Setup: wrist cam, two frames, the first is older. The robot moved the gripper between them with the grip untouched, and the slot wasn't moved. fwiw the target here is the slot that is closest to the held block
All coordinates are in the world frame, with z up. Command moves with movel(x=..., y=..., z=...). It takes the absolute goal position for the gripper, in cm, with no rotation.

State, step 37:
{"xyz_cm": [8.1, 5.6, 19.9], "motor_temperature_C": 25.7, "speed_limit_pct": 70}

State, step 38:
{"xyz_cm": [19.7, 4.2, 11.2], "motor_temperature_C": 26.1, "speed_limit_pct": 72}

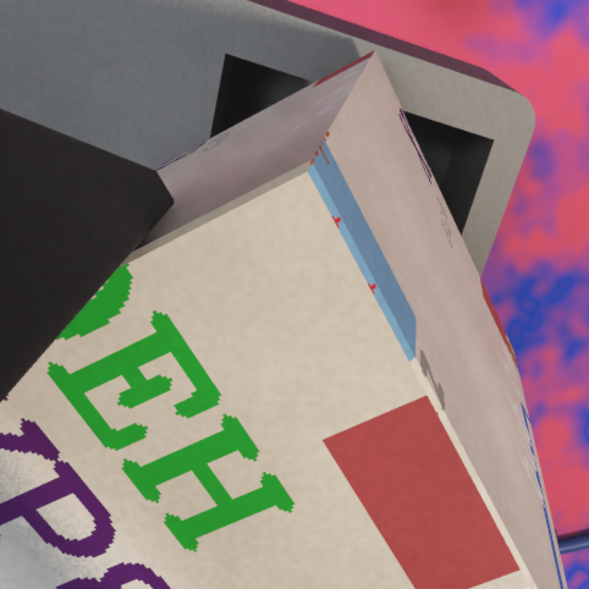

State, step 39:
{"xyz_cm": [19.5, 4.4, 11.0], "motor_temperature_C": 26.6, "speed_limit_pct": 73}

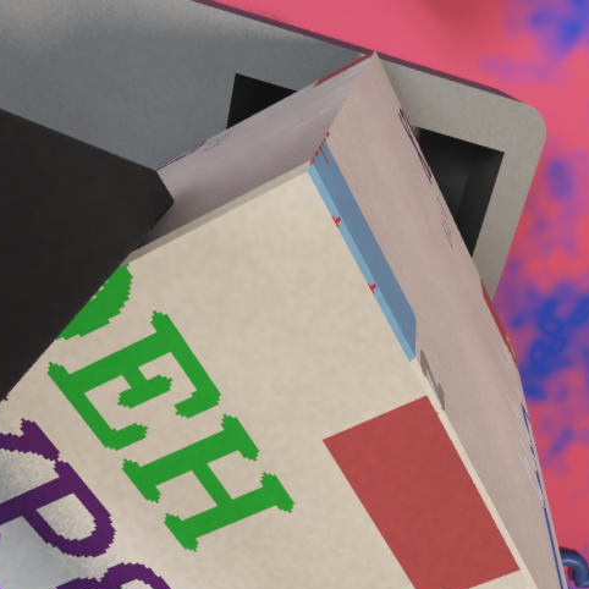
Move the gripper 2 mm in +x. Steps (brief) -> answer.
Now at [19.5, 4.4, 11.0]
Move by [0.2, 0.0, 0.0]
x: 19.5 + 0.2 = 19.7
y: 4.4 + 0.0 = 4.4
z: 11.0 + 0.0 = 11.0
Final answer: movel(x=19.7, y=4.4, z=11.0)

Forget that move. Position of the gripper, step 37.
[8.1, 5.6, 19.9]
